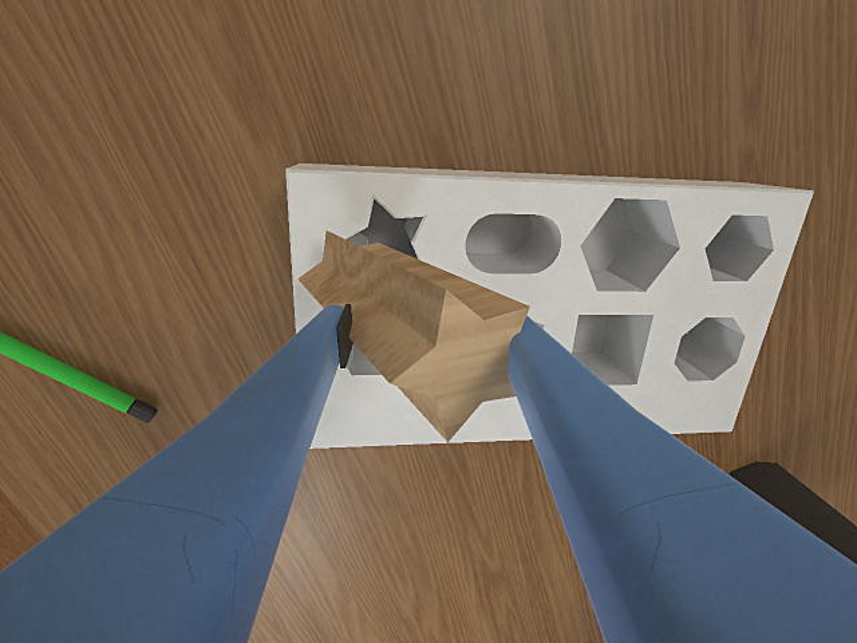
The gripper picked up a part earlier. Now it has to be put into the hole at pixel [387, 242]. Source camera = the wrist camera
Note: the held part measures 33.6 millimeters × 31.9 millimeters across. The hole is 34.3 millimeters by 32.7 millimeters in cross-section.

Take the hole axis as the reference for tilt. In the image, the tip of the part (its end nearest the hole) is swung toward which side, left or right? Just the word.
left
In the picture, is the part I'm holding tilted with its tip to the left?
Yes
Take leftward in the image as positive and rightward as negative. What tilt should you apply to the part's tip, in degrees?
-18°
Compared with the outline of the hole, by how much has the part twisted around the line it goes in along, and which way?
Anticlockwise, 3°.
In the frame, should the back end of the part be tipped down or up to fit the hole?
down
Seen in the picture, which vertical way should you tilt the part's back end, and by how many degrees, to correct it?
Down, 3°
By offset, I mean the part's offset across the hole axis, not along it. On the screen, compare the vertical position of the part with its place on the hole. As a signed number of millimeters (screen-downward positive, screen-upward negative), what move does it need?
-8 mm
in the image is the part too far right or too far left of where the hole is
too far left
